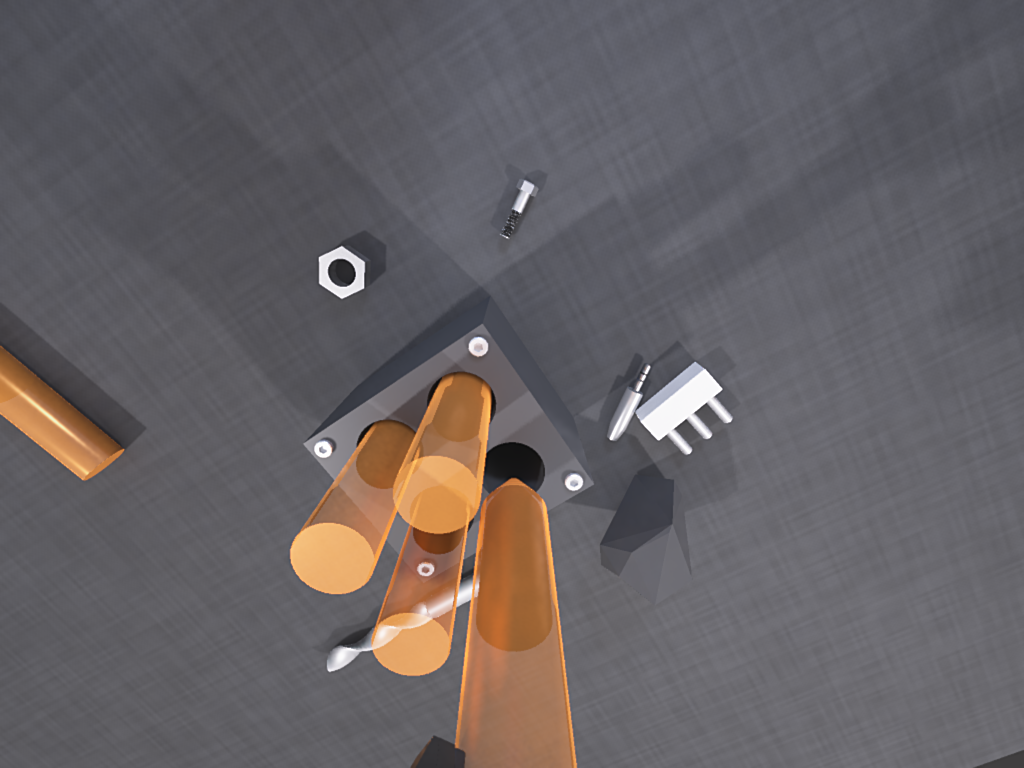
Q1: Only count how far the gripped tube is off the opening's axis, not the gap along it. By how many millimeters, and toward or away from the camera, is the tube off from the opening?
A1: 1.1 mm toward the camera.

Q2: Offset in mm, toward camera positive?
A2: 1.1 mm

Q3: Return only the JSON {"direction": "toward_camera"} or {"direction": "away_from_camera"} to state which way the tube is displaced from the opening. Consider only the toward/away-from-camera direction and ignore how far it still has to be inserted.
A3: {"direction": "toward_camera"}

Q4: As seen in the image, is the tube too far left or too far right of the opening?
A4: Too far right

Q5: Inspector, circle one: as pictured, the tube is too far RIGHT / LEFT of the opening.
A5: Right
